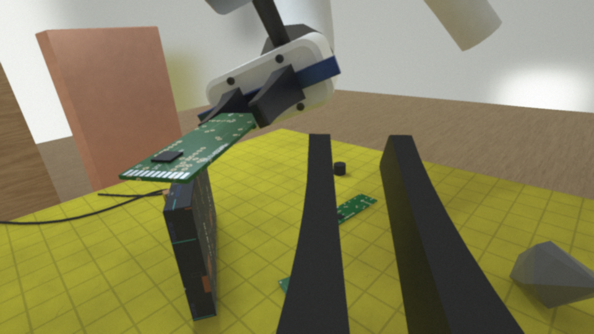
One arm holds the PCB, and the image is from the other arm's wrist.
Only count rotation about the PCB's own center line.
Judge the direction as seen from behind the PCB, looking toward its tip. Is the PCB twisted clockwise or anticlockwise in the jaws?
anticlockwise
